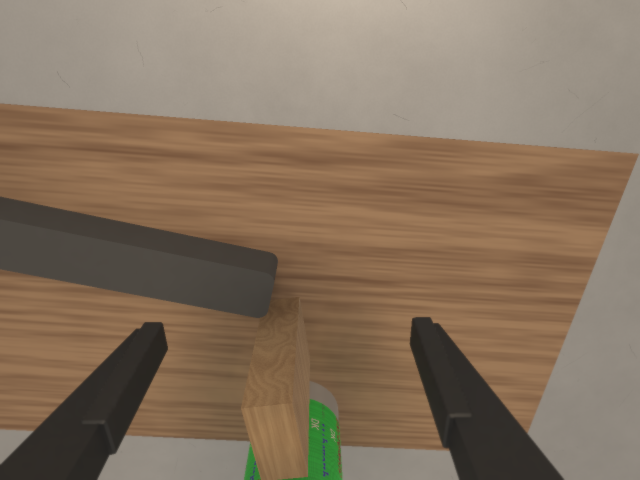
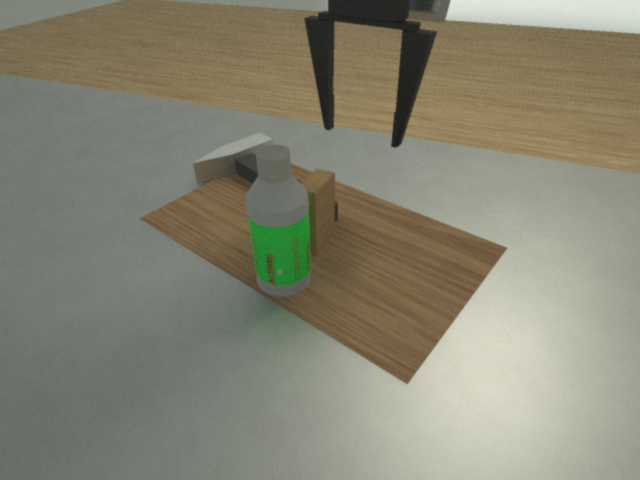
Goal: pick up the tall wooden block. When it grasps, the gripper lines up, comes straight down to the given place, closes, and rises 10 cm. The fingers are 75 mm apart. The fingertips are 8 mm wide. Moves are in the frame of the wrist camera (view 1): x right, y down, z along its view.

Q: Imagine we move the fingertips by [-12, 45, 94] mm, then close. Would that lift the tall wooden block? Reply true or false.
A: true

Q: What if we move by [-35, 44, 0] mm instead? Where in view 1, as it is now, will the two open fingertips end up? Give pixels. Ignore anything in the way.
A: [52, 479] and [296, 475]

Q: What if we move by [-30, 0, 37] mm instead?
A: [124, 313] and [313, 310]

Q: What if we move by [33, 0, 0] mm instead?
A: [274, 335] and [518, 331]

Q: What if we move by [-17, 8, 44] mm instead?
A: [165, 330] and [347, 327]

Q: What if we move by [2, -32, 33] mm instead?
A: [204, 232] and [398, 229]

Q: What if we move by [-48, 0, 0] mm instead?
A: [8, 335] and [252, 331]

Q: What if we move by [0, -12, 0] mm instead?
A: [166, 296] and [410, 292]

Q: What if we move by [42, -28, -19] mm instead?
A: [300, 243] and [589, 238]
